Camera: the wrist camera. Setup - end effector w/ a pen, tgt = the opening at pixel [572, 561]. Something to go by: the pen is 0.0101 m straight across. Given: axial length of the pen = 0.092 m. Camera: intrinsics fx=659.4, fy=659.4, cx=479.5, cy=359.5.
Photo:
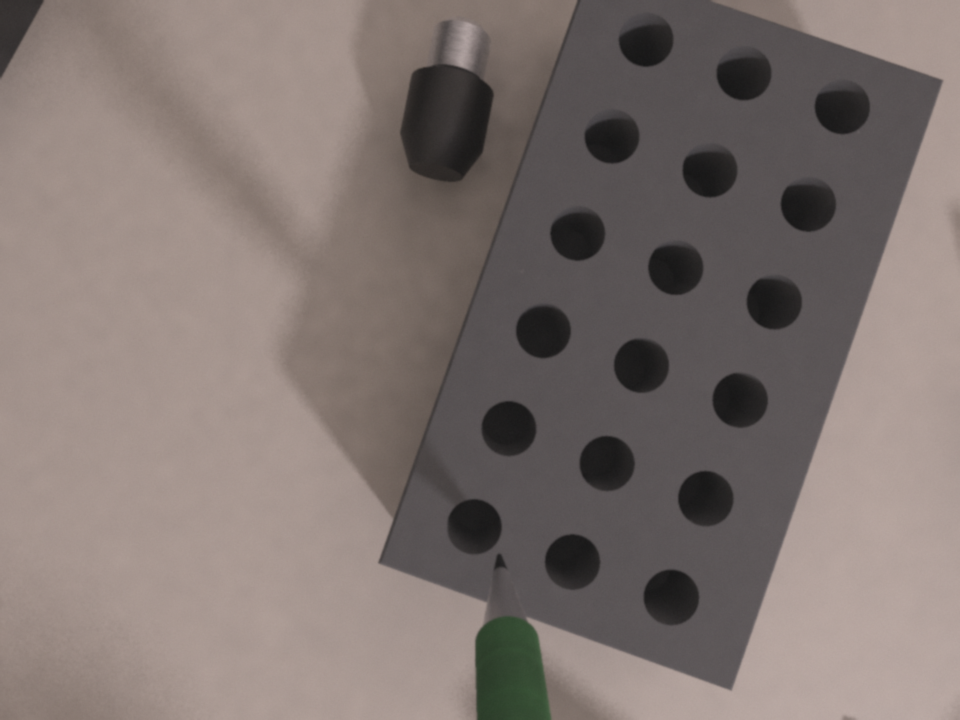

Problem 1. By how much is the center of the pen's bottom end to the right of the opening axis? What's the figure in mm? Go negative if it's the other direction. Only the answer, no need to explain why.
-13
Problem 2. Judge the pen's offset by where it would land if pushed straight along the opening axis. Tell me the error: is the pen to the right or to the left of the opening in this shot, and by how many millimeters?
To the left, 13 millimeters
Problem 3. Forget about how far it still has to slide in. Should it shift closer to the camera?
No
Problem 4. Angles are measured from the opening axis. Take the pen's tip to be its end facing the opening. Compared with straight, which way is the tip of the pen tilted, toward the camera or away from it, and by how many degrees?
Toward the camera, 17.9°
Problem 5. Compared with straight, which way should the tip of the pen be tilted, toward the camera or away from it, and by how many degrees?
Away from the camera, 17.9°
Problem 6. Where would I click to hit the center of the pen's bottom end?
(499, 555)
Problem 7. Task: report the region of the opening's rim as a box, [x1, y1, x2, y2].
[544, 534, 600, 589]
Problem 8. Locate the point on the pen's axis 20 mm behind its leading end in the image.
(505, 627)
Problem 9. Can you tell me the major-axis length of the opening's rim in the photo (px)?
56
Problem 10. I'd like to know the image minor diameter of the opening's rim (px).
55
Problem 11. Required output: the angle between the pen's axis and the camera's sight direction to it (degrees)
33.6
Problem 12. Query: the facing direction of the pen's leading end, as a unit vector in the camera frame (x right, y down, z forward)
[-0.02, -0.29, 0.96]
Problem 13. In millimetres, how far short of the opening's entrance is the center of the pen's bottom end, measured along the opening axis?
4 mm
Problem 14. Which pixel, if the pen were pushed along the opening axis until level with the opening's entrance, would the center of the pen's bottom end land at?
(498, 550)
